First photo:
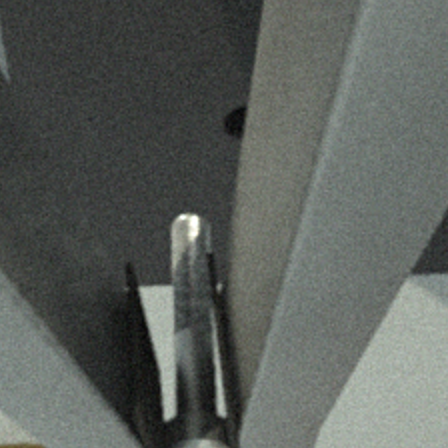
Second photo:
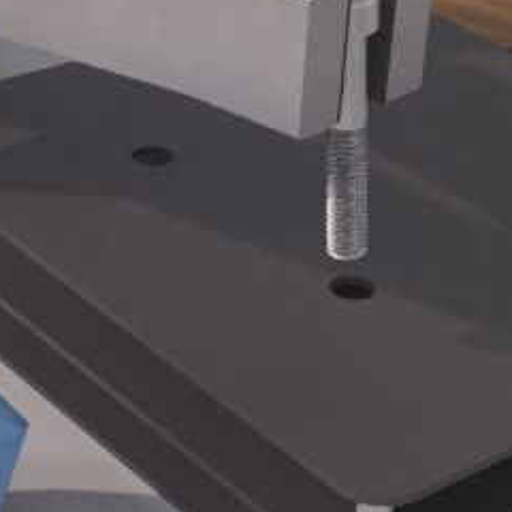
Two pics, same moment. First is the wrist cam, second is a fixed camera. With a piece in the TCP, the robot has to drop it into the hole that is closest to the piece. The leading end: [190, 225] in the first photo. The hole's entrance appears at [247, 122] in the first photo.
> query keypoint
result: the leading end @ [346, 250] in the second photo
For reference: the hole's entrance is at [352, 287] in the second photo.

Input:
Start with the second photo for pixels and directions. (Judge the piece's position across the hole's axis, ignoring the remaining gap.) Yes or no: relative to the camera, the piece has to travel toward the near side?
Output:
No

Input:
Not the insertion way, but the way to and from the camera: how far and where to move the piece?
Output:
12.6 mm farther from the camera

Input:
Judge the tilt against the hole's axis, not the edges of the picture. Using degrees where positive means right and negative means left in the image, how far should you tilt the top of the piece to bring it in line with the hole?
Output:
5.1°

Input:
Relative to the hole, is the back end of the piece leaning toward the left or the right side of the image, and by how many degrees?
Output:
Toward the left side, 5.1 degrees

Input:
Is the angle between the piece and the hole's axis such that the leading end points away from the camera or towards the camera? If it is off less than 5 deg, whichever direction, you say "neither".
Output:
neither

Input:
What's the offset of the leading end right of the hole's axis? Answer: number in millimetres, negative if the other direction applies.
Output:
-1.4

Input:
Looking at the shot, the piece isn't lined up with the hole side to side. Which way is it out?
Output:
Left
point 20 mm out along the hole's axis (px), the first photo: [263, 223]
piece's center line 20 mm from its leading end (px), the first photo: [193, 331]
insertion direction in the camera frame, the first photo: [-0.11, -0.87, 0.49]
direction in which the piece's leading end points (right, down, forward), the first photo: [-0.05, -0.84, 0.54]
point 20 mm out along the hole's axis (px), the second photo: [363, 175]
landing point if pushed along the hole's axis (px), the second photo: [339, 328]
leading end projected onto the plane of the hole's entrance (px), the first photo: [182, 158]
